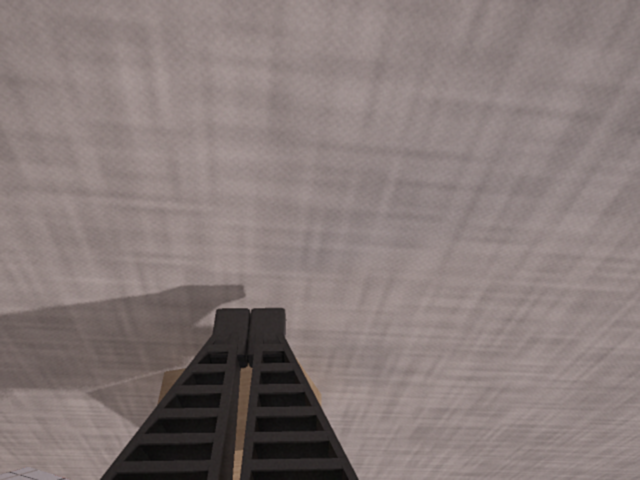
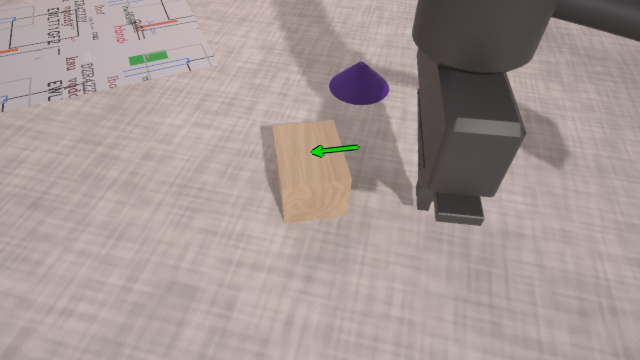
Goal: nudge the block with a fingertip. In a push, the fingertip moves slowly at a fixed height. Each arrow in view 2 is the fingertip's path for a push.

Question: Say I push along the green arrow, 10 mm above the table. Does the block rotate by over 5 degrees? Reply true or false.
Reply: true

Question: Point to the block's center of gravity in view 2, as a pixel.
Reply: (309, 170)
